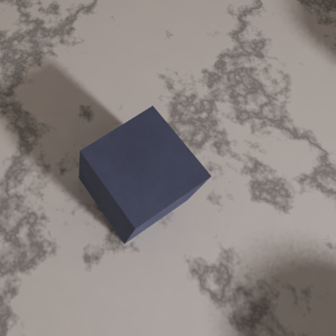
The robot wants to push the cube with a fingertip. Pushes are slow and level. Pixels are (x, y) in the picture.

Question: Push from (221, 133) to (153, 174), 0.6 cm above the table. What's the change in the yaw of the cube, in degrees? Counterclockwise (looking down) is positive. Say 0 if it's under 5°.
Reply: 0
